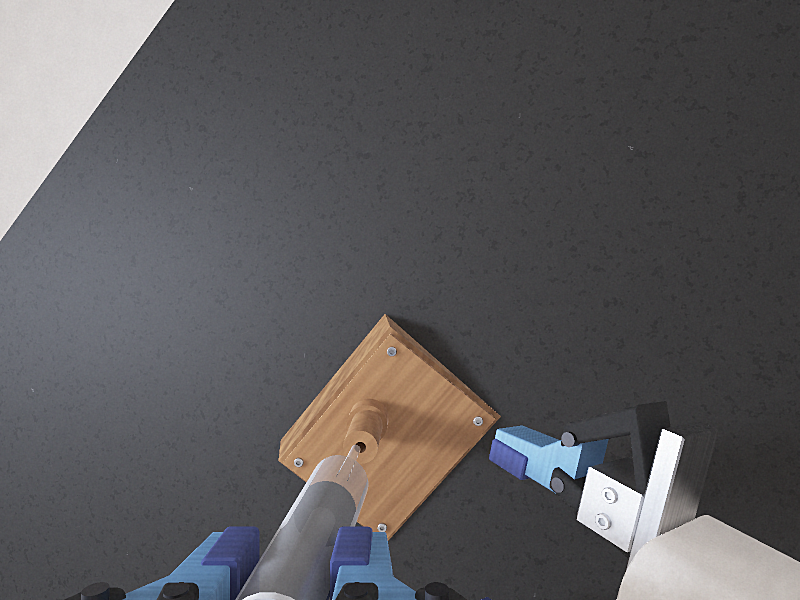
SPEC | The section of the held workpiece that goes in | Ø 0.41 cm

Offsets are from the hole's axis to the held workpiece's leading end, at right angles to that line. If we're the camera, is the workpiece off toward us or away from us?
toward us

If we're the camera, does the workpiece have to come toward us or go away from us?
away from us

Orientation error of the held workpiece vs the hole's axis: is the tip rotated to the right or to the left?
Right
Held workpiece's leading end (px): (356, 448)
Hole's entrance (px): (360, 447)
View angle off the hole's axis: 26 degrees
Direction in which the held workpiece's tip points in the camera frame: [0.12, -0.14, 0.98]
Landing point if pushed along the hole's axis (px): (360, 436)
